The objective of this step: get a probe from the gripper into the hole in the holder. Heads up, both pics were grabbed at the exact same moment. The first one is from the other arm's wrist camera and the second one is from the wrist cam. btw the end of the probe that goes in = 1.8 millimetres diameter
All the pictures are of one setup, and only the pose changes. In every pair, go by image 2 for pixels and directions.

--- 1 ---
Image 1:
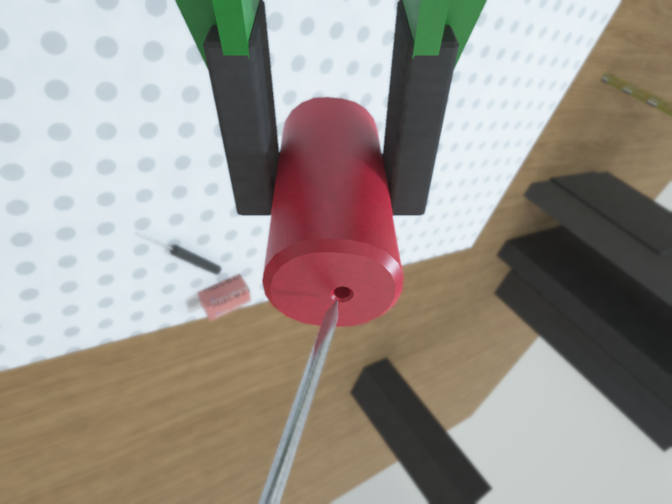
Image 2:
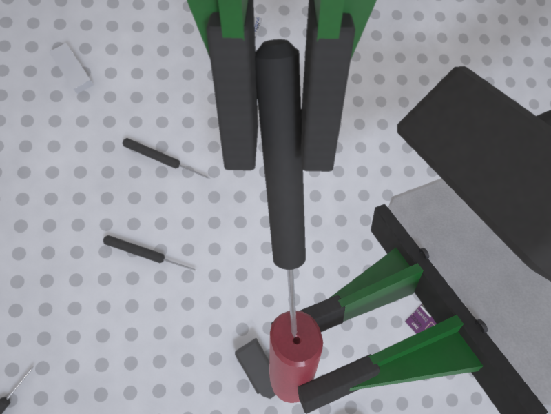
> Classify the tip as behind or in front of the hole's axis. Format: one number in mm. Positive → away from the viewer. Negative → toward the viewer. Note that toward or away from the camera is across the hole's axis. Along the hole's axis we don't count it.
0.4
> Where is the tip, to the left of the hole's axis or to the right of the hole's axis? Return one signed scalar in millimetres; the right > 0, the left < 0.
-0.8
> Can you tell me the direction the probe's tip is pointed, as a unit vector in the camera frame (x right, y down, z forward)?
[0.07, 0.82, 0.57]
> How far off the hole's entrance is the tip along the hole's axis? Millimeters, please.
0.7 mm

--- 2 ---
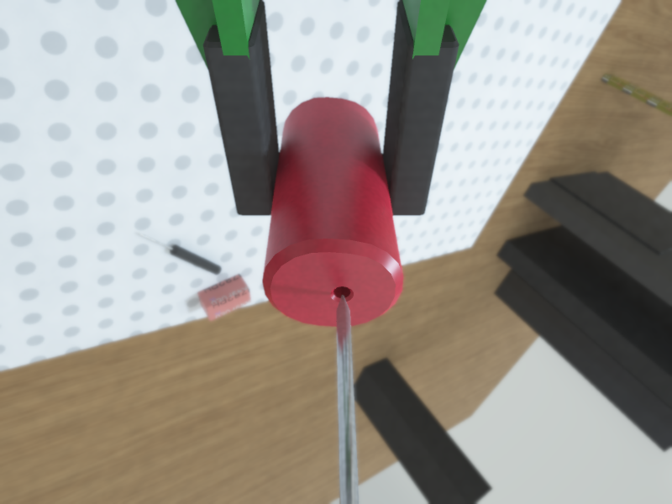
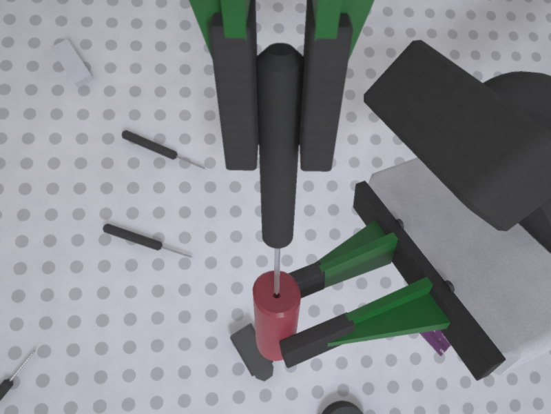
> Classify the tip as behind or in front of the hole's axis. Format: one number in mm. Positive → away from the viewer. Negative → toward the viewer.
-0.1
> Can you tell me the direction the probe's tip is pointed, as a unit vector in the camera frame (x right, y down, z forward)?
[0.00, 0.66, 0.75]
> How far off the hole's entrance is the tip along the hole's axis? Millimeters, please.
0.2 mm

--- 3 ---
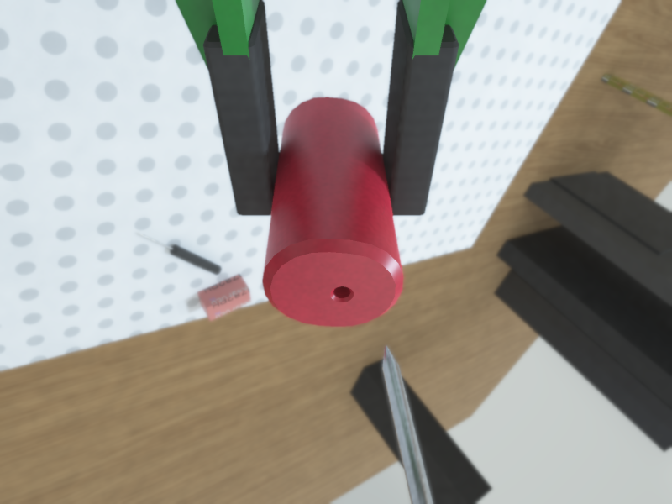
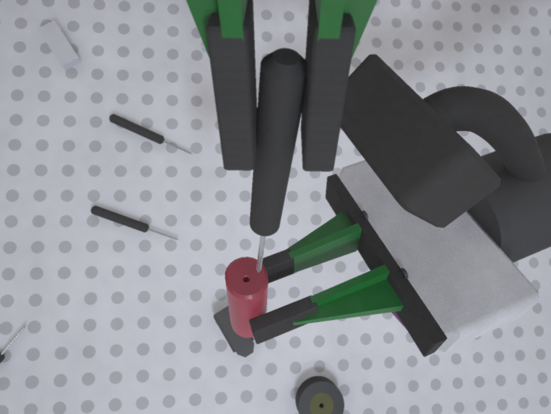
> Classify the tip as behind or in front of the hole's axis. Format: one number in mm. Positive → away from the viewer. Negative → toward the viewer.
-3.3
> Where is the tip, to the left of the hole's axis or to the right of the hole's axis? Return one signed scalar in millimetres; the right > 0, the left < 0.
4.6
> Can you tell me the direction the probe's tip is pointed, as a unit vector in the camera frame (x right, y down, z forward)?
[-0.08, 0.56, 0.82]
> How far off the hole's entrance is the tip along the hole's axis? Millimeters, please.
10.9 mm

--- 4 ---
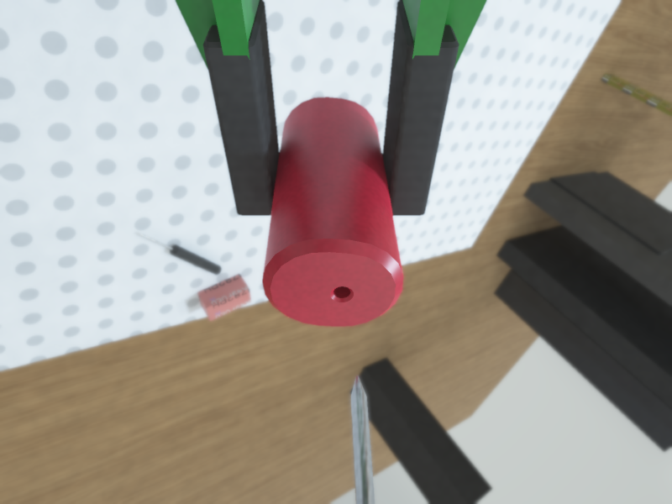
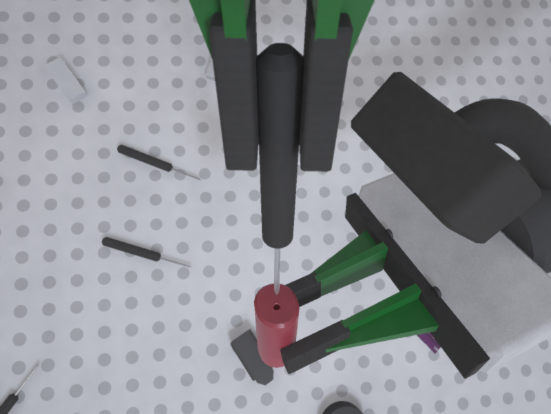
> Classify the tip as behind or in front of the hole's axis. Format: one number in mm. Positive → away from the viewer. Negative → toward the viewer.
-1.6
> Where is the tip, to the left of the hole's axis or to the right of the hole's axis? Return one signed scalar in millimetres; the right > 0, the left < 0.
-0.1
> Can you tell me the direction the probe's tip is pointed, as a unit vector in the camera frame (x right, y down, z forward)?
[0.00, 0.66, 0.75]
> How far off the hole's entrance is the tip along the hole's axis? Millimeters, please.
12.1 mm

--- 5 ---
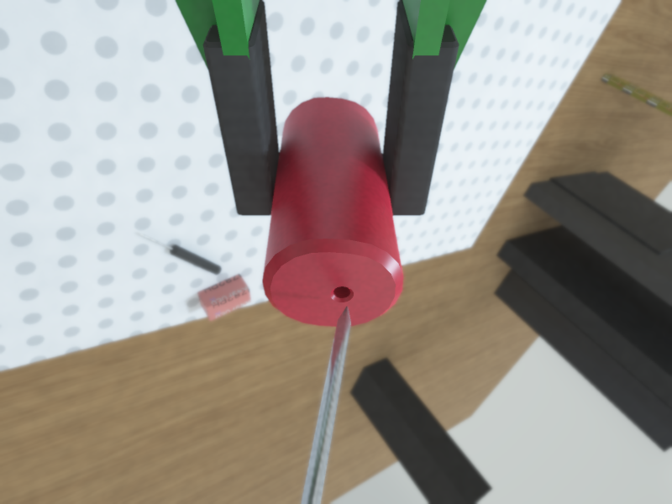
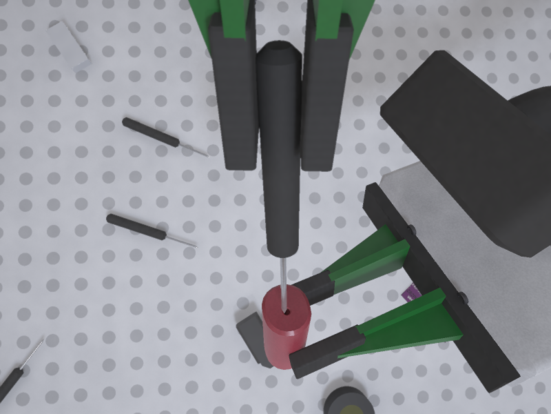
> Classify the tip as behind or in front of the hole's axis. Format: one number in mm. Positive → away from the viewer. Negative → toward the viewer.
-1.1
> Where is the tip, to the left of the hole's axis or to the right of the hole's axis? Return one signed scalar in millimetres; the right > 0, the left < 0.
-0.8
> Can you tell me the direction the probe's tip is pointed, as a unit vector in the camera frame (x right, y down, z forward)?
[0.04, 0.73, 0.68]
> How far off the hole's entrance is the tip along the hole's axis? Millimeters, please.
1.2 mm

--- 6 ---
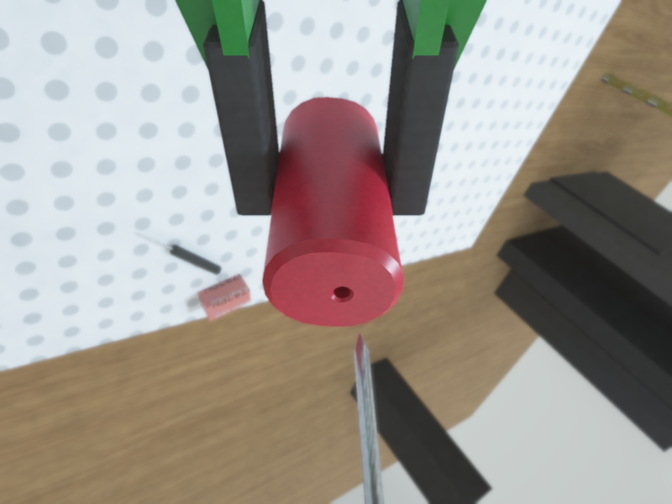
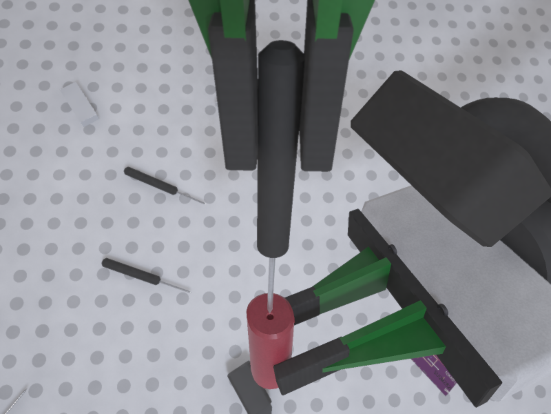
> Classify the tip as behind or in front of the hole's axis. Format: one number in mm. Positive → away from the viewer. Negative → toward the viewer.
-2.3
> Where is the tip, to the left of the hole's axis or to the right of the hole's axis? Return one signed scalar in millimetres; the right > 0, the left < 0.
-0.2
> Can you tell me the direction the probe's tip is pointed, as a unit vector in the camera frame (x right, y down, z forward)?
[-0.03, 0.73, 0.68]
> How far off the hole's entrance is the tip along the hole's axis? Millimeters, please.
5.9 mm
